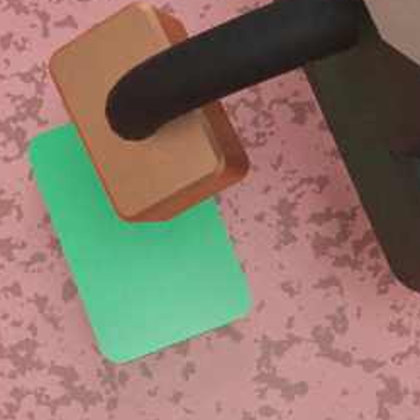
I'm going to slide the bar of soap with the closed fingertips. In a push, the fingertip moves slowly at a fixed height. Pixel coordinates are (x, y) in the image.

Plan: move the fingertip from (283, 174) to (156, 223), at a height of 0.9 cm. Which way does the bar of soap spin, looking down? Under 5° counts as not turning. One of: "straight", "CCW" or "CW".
straight
